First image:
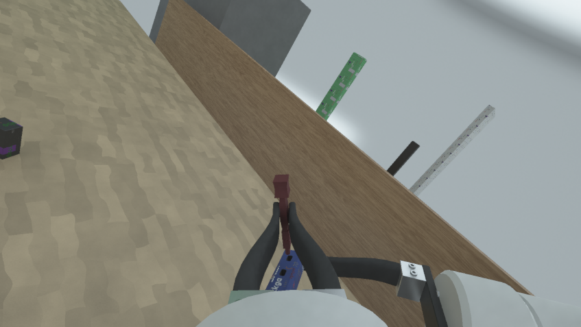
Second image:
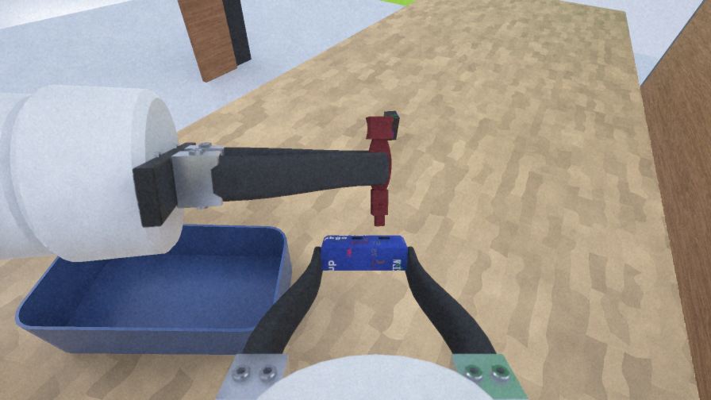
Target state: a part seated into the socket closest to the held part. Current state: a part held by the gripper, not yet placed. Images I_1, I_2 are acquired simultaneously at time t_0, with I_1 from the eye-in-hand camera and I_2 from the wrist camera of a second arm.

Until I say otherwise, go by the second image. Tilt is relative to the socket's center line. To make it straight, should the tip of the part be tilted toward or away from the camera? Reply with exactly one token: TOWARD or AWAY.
AWAY
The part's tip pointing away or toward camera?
toward
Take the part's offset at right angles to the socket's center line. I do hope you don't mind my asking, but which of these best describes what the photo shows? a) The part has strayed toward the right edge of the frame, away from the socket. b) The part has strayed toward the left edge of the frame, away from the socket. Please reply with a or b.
b
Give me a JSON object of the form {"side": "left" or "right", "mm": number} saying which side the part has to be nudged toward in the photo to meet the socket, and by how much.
{"side": "right", "mm": 3}
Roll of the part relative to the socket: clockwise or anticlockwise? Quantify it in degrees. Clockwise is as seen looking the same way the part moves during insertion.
Hard to tell from this view: somewhere between 1.0° clockwise and 31.0° anticlockwise. A closer look or another angle would help.
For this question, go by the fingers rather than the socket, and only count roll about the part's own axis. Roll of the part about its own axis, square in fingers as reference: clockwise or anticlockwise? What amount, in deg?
Unclear from this view: probably between 29.0° clockwise and 4.0° anticlockwise. A closer look or another angle would help.
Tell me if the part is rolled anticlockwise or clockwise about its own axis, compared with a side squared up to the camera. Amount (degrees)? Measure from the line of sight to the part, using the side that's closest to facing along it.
Hard to tell from this view: probably between 11.0° anticlockwise and 56.0° anticlockwise. A closer look or another angle would help.
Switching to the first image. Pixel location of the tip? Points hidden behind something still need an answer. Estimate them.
[288, 252]
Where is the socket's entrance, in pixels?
[289, 258]
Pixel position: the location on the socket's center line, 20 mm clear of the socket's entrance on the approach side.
[288, 236]
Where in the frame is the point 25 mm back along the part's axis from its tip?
[285, 223]
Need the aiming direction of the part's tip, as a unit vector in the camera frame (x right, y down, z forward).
[0.07, 0.94, 0.33]
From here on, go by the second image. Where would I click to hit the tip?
[379, 225]
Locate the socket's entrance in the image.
[384, 238]
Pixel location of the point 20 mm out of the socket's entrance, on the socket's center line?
[384, 204]
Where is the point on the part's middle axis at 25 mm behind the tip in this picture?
[379, 182]
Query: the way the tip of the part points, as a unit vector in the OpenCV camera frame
[0.01, 0.98, 0.19]
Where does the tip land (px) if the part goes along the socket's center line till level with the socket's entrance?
[379, 238]
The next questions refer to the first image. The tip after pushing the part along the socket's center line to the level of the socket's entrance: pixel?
[288, 260]
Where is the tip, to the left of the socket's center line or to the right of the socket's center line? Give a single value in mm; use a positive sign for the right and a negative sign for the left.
-1
